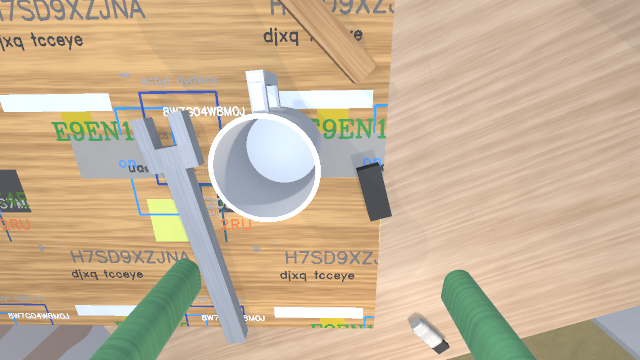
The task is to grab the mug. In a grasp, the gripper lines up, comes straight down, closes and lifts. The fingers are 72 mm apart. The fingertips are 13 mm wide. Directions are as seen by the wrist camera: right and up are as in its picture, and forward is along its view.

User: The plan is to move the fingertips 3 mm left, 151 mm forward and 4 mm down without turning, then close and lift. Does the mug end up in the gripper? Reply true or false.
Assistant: false

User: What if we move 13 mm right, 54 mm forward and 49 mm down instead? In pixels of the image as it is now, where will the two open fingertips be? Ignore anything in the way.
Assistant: (274, 332) and (417, 339)

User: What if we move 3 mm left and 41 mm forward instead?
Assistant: (236, 242) and (393, 248)

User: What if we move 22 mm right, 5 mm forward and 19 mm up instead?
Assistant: (277, 210) and (500, 218)

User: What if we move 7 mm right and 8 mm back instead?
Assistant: (215, 284) and (478, 294)
